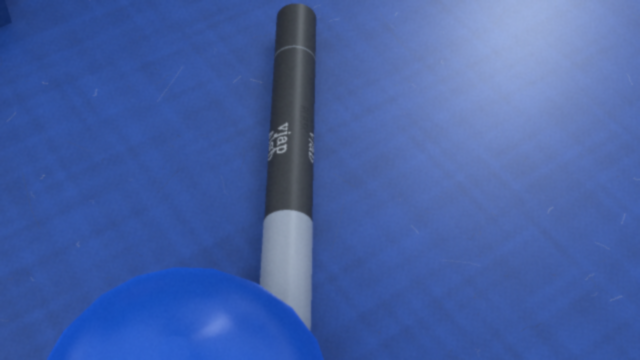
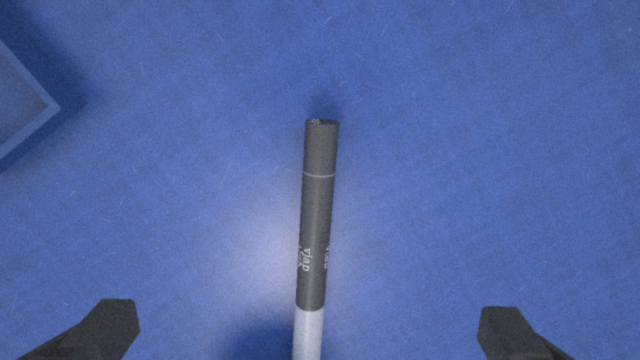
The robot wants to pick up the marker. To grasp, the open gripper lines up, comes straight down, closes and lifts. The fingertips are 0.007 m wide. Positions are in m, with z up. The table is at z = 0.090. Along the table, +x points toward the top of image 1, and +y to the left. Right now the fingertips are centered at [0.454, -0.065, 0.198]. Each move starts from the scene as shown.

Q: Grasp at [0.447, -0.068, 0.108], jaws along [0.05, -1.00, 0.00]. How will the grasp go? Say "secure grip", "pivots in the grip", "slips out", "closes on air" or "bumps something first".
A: closes on air

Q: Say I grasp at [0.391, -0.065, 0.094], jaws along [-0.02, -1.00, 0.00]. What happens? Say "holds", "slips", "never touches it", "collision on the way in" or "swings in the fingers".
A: holds

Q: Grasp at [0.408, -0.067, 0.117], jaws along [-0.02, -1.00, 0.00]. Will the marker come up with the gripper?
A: No.

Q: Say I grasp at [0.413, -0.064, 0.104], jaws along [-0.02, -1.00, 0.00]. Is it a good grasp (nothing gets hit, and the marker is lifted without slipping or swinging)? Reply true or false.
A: false

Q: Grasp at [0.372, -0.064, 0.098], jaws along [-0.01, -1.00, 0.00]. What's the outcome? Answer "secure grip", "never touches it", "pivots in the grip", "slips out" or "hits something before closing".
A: secure grip

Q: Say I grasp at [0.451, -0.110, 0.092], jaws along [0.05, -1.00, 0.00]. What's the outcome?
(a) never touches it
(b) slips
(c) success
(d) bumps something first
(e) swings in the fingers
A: d

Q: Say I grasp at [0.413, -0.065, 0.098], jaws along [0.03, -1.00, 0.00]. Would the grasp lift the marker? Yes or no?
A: Yes

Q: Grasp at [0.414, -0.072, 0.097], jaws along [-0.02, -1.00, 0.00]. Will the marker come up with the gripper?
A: Yes.

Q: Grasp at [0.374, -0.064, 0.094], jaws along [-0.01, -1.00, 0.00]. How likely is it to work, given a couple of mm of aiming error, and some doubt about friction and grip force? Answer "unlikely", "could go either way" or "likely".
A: likely

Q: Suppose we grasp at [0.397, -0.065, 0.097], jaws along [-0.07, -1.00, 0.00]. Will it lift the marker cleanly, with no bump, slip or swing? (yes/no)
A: yes
